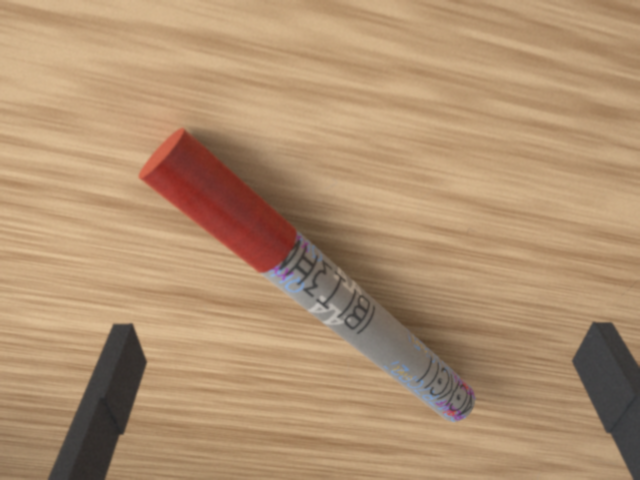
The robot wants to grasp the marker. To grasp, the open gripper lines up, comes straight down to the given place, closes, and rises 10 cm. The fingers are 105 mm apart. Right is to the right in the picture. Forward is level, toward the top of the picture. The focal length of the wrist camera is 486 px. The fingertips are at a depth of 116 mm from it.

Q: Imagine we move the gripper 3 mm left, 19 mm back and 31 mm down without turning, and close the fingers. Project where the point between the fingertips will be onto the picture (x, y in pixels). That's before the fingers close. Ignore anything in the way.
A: [341, 300]

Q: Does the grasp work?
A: Yes.

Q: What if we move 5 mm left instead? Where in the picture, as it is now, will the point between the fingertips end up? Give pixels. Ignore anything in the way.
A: [340, 342]
